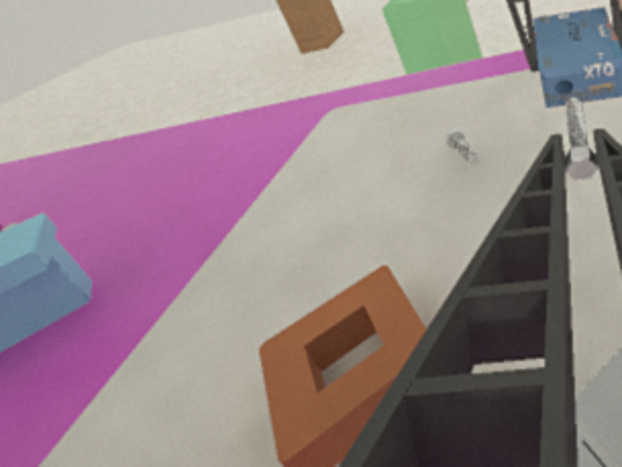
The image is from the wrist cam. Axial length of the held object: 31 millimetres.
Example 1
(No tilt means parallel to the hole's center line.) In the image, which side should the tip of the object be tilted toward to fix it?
Left

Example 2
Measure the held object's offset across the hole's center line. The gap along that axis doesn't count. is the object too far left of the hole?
no

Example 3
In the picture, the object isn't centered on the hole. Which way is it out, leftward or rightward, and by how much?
Rightward, 2 mm

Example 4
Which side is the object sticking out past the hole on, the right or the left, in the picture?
right

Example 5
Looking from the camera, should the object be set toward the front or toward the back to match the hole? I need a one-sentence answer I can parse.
It should be set toward the front.

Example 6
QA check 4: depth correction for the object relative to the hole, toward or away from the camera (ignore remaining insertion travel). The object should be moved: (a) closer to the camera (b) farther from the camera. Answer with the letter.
a

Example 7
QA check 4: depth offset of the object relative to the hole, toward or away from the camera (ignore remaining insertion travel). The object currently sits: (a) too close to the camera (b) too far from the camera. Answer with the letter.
b
